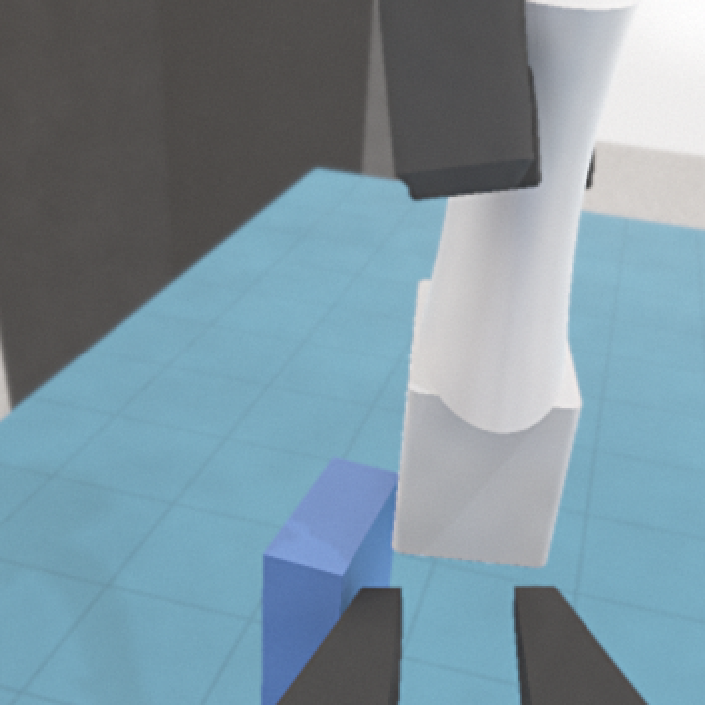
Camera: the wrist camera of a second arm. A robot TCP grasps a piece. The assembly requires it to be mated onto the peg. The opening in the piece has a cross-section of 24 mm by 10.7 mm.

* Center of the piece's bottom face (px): [467, 486]
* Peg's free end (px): [337, 510]
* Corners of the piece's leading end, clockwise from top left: [404, 418], [529, 431], [546, 570], [391, 553]
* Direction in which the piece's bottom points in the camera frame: [-0.08, 0.83, 0.55]
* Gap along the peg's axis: 3 mm
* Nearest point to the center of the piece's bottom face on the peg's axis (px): [338, 490]
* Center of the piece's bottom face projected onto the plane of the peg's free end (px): [464, 505]
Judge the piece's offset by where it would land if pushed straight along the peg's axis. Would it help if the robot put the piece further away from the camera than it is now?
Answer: No
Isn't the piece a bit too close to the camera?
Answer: No
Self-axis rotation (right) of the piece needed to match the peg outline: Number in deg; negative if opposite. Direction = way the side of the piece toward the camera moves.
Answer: -14.2
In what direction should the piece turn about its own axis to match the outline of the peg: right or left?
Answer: Left
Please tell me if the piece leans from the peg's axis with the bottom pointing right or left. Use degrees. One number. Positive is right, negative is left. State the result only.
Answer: 0.0
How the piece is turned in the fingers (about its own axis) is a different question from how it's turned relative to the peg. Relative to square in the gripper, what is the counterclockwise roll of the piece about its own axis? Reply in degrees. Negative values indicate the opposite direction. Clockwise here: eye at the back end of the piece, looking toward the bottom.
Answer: 16.3
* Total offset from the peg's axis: 17 mm
